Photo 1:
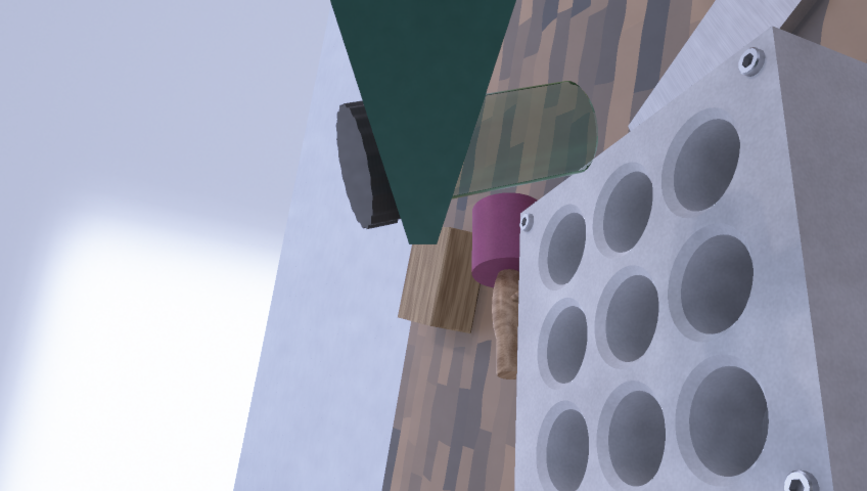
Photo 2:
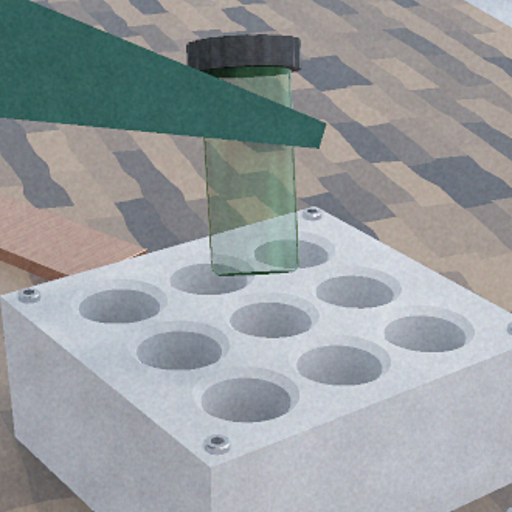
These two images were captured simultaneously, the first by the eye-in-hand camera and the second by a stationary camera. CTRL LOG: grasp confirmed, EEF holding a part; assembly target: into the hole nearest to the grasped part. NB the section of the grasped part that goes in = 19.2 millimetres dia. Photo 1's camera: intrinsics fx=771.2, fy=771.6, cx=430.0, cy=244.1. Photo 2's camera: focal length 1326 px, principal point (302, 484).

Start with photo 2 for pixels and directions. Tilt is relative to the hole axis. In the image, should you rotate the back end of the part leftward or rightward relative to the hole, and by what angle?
Rightward, 4°

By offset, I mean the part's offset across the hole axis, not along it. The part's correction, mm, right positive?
-2 mm

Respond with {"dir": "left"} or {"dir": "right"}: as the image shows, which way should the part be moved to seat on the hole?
{"dir": "left"}

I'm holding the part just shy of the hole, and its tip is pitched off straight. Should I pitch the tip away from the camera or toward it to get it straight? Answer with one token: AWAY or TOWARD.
AWAY
